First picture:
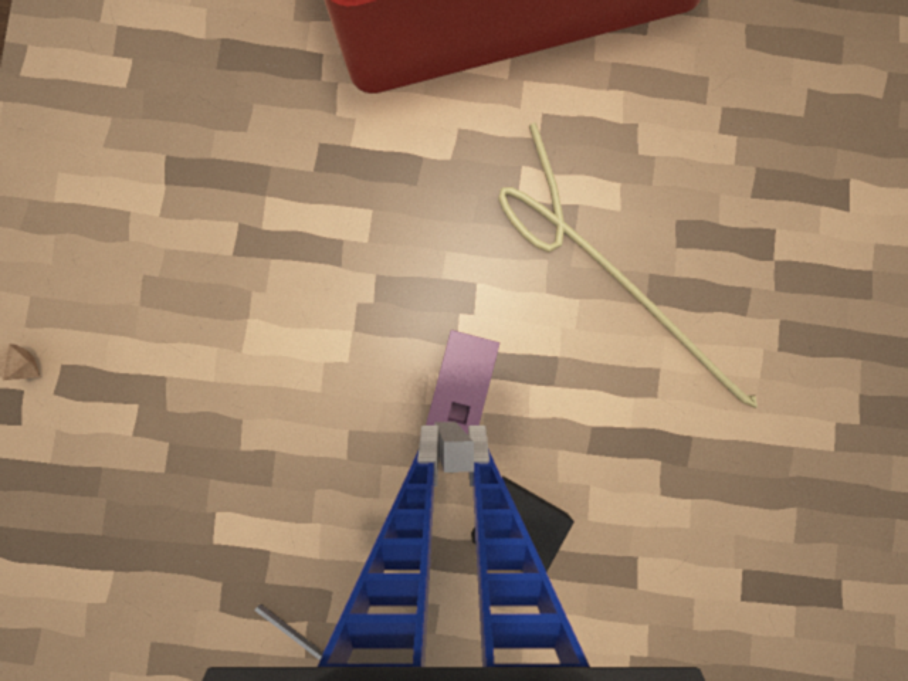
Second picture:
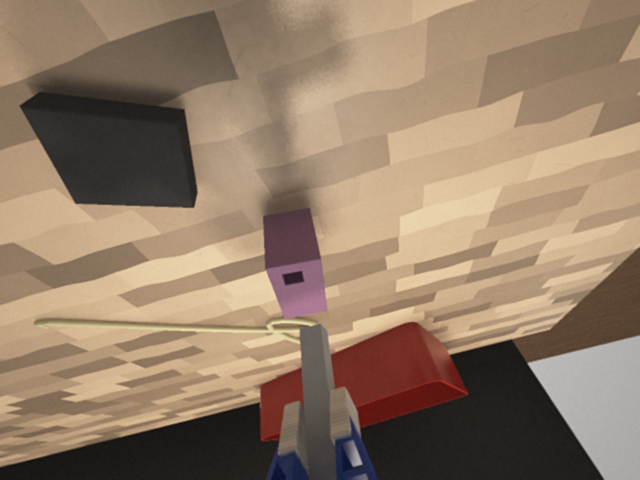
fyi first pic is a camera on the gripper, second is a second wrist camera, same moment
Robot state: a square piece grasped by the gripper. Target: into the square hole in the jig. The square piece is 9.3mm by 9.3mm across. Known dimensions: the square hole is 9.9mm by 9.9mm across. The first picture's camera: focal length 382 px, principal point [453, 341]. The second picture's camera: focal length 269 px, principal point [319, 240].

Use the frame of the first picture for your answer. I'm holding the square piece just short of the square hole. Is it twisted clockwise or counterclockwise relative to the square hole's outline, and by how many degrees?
Counterclockwise, 15 degrees.
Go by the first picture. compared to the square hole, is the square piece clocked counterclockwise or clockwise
counterclockwise
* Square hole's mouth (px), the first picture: [459, 413]
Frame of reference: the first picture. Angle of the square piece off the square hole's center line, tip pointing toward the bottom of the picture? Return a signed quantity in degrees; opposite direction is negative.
3
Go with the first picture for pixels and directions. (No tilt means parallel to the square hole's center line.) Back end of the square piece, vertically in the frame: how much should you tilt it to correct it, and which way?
3°, down
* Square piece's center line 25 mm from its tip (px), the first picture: [450, 442]
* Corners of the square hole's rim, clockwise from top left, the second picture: [282, 274], [301, 271], [304, 282], [285, 285]
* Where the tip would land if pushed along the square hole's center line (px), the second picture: [304, 270]
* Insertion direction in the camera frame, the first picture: [-0.03, 0.04, 1.00]
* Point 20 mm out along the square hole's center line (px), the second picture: [297, 314]
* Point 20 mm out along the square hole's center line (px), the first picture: [460, 419]
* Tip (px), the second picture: [313, 329]
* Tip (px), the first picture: [445, 432]
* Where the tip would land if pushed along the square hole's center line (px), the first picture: [445, 420]
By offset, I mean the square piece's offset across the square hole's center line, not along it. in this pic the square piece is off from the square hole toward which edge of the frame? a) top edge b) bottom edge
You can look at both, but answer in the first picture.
b
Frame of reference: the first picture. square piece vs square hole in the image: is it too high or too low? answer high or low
low
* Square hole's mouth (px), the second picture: [293, 278]
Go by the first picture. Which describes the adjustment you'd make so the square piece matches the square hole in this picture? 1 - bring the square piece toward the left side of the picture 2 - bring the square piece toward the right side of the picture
2
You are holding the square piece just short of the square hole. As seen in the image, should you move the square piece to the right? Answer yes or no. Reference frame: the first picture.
Yes
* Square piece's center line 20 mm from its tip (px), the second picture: [318, 382]
